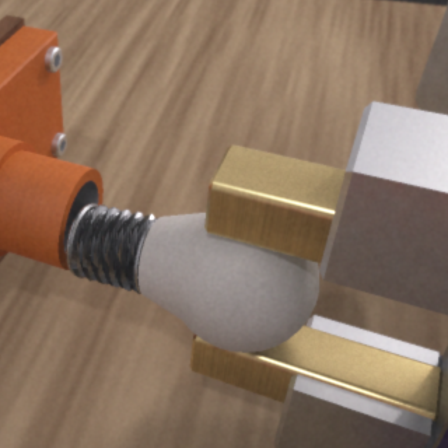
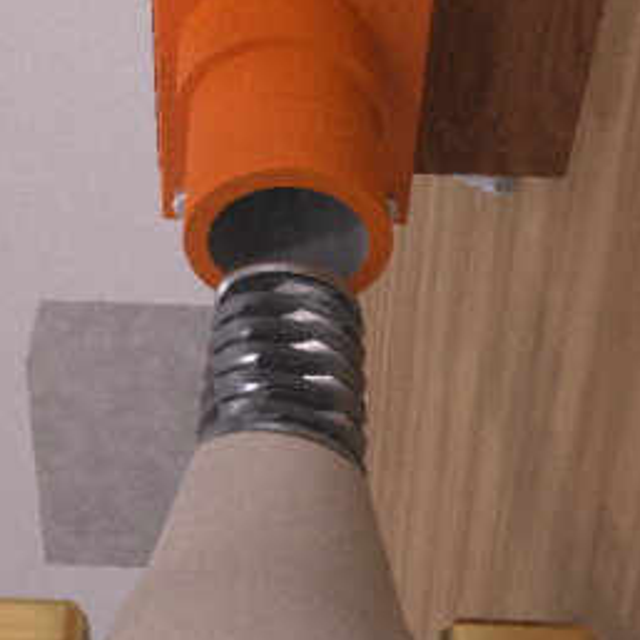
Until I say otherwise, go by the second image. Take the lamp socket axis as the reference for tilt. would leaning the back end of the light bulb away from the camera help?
no

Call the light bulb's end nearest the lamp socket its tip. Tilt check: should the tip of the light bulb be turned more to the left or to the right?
left

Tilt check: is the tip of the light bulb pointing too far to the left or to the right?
right

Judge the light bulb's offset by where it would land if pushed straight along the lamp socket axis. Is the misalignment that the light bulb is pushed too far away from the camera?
Yes
